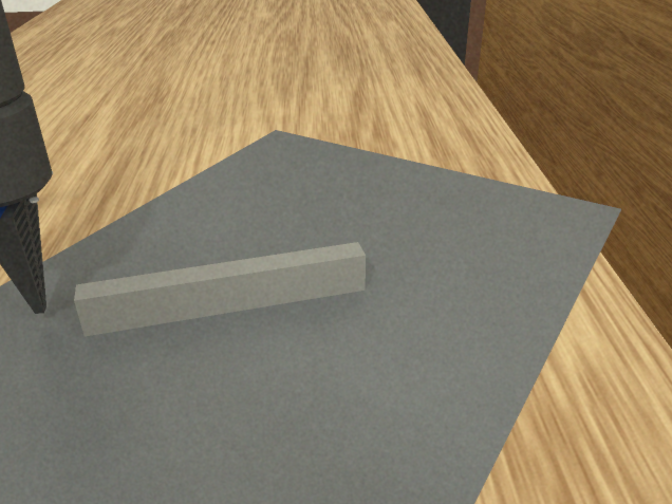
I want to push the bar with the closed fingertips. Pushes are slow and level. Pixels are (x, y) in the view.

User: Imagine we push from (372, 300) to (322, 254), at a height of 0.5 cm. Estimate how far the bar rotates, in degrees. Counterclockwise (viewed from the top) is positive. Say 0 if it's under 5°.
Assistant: 25
